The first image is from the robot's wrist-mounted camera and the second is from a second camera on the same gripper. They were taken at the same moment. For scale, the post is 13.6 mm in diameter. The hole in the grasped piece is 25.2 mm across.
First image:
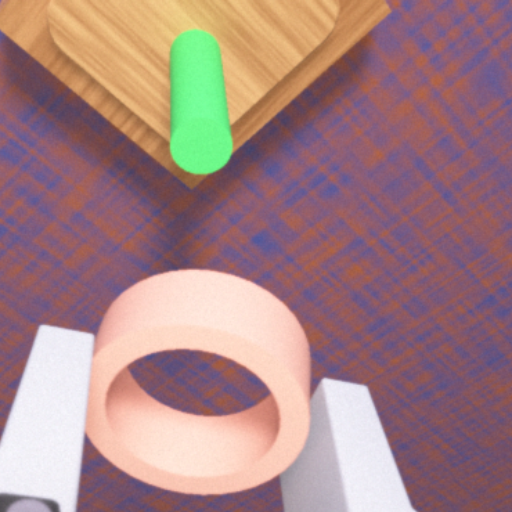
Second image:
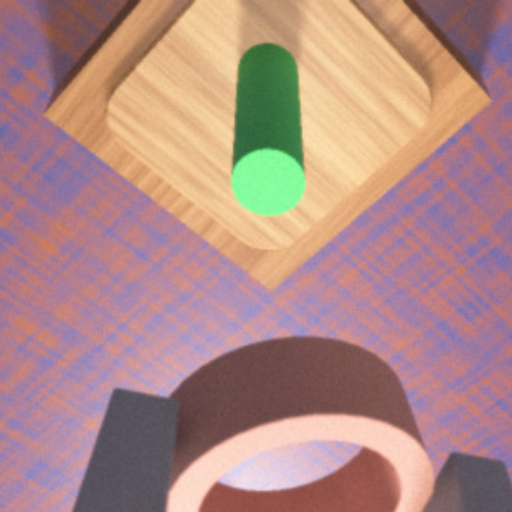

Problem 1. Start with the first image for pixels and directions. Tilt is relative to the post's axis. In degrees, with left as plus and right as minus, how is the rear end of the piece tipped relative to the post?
+9°

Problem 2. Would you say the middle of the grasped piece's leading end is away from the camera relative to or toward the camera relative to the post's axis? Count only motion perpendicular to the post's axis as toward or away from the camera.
away

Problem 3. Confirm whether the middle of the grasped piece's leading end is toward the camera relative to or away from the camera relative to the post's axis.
away

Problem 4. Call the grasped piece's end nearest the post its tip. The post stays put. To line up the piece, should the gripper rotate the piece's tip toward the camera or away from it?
Rotate the tip 5° toward the camera.

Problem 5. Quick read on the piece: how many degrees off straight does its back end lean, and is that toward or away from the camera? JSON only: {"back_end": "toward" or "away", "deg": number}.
{"back_end": "toward", "deg": 5}
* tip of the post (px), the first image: [201, 146]
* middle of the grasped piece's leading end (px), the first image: [203, 358]
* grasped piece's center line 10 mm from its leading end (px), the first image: [195, 402]
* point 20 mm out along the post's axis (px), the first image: [204, 196]
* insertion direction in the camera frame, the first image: [-0.07, -0.67, 0.74]
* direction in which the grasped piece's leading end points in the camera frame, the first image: [0.09, -0.61, 0.79]
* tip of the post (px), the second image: [268, 183]
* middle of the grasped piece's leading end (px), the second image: [282, 429]
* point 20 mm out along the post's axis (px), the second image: [268, 243]
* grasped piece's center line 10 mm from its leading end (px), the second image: [296, 489]
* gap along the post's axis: 65.4 mm
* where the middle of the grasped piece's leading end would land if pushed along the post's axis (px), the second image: [278, 179]
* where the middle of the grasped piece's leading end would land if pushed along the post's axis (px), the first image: [193, 149]

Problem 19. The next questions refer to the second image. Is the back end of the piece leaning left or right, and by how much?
Right, 9°

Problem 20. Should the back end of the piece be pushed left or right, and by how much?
Left, 9°
